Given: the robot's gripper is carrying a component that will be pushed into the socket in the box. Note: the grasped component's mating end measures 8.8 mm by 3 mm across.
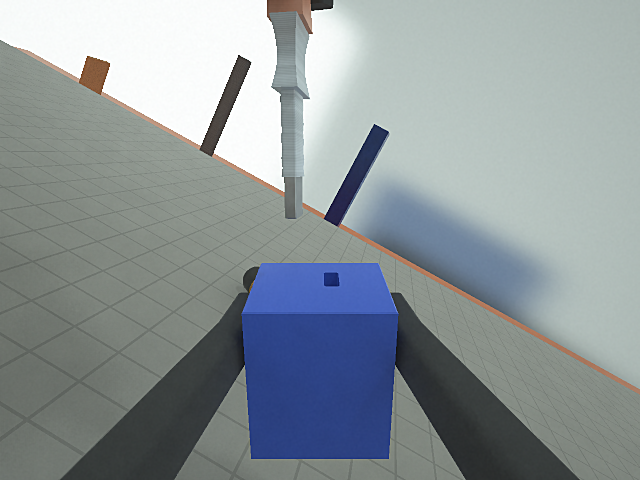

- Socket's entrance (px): [331, 279]
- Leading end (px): [294, 216]
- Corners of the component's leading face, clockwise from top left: [285, 218], [292, 215], [302, 215], [296, 218]
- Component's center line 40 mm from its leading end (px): [291, 50]
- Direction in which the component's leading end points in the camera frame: [0.01, 0.99, 0.17]
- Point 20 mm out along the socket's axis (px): [332, 209]
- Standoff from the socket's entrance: 18.9 mm
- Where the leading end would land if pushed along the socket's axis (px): [295, 284]
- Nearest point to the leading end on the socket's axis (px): [332, 213]

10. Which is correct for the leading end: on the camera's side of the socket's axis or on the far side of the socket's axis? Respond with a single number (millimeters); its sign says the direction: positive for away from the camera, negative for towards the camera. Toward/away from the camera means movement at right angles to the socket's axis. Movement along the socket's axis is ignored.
-3.5

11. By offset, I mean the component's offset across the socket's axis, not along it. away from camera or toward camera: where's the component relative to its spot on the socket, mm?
toward camera, 3.5 mm

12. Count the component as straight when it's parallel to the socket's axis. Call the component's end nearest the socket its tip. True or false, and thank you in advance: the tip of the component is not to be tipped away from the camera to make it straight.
False

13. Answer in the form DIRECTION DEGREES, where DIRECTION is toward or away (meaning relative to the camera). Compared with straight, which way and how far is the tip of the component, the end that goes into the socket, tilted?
toward 8
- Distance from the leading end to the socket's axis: 10.4 mm
